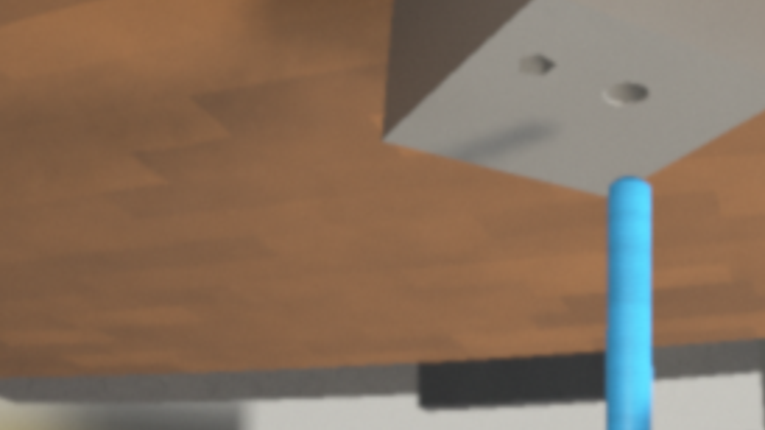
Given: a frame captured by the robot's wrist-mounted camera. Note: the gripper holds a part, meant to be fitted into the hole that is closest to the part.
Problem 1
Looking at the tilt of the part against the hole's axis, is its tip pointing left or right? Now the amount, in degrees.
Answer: Right, 2.2°
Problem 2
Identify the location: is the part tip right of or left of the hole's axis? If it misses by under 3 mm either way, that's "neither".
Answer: neither
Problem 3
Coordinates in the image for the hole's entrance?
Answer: [626, 94]
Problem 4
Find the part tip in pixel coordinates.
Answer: [629, 181]
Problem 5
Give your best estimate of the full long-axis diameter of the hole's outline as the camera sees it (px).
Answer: 43 px
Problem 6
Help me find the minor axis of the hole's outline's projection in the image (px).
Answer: 20 px
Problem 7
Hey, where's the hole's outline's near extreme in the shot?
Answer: [625, 83]
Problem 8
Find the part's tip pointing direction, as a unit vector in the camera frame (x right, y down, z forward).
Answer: [0.01, -0.93, 0.37]
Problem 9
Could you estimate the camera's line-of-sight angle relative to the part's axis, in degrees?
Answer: 66.1°
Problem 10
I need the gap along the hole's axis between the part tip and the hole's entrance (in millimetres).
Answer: 13.5 mm
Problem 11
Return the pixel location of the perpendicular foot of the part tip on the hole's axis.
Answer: [629, 179]
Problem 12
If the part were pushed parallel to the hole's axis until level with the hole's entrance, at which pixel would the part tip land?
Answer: [625, 97]
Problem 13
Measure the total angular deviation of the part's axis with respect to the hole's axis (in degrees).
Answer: 2.2°
